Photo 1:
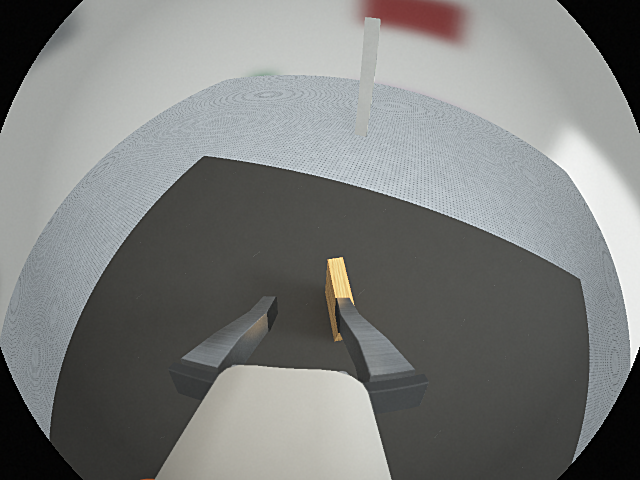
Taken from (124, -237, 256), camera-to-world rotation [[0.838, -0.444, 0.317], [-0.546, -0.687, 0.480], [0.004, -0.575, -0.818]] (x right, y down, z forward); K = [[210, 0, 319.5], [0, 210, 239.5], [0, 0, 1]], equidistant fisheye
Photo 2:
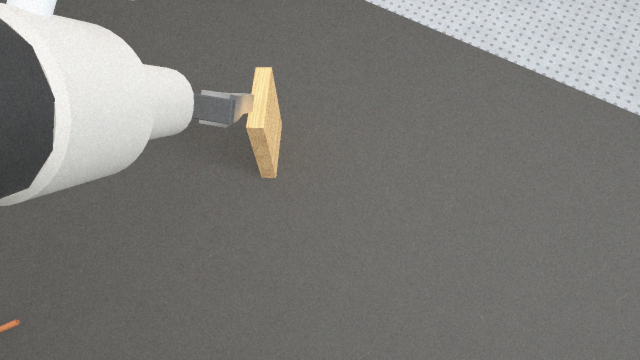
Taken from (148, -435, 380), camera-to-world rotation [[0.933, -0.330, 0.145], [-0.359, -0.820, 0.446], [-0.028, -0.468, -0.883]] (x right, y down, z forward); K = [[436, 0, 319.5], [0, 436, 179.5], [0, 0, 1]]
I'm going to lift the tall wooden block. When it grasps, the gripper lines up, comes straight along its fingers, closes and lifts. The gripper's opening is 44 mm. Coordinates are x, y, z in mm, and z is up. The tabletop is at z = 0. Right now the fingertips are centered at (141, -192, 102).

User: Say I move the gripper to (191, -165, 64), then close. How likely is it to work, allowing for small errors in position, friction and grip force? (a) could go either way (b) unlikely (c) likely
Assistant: c
